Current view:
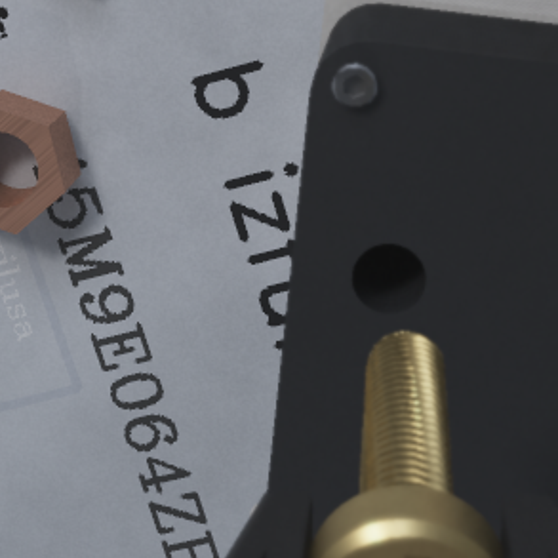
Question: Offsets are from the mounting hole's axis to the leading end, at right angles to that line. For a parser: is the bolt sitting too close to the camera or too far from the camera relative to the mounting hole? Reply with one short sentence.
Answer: It is too close to the camera.
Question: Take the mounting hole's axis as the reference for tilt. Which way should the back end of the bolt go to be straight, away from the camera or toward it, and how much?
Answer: Toward the camera, 2 degrees.
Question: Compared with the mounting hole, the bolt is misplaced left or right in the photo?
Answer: Right
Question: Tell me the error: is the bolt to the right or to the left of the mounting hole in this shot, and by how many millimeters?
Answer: To the right, 2.4 millimeters
